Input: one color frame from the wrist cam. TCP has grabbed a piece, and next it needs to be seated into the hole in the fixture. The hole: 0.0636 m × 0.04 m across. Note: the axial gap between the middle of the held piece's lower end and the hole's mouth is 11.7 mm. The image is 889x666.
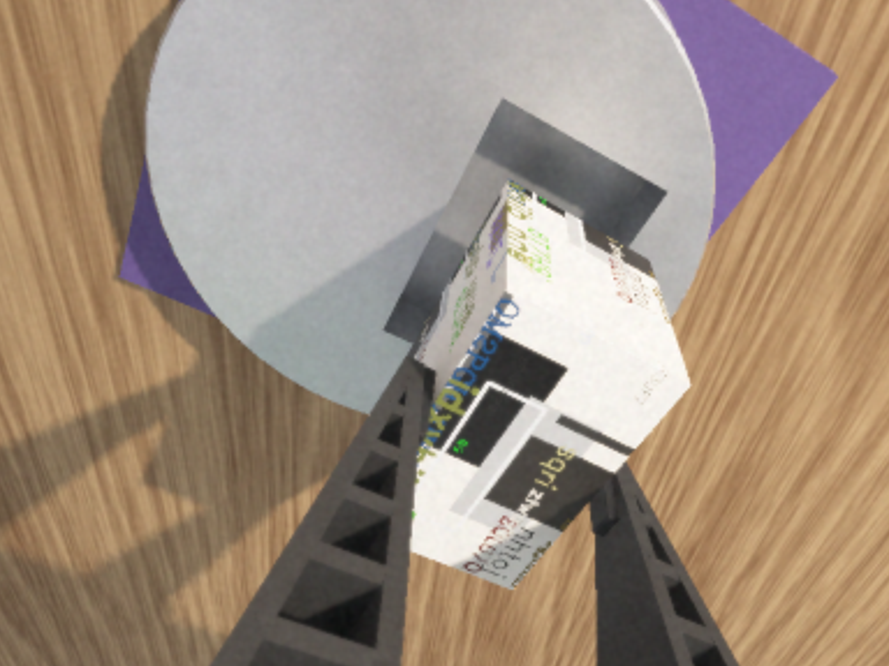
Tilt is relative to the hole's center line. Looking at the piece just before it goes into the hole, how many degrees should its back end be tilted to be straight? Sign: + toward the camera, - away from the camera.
-4.8°
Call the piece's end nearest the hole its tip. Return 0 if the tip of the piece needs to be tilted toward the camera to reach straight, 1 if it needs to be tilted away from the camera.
0
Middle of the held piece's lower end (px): [511, 327]
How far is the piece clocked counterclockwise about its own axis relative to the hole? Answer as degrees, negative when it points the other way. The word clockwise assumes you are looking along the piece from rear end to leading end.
-1.7
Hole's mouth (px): [514, 266]
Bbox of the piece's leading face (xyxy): [387, 178, 649, 444]
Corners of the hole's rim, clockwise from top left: [502, 97], [668, 191], [524, 392], [382, 330]
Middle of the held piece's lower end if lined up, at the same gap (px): [512, 293]
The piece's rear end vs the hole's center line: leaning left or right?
Right
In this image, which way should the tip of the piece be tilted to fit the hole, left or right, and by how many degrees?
Right, 1.6 degrees
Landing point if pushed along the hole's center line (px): [512, 299]
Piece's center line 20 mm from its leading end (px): [510, 376]
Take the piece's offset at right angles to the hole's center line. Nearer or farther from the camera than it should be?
farther
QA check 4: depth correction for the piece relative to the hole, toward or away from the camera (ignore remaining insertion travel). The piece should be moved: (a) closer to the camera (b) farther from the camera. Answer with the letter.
a
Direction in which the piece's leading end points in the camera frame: [0.00, -0.61, 0.79]
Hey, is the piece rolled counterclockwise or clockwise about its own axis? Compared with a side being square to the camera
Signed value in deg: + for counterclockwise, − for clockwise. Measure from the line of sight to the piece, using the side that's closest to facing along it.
-29.7
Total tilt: 5.0°
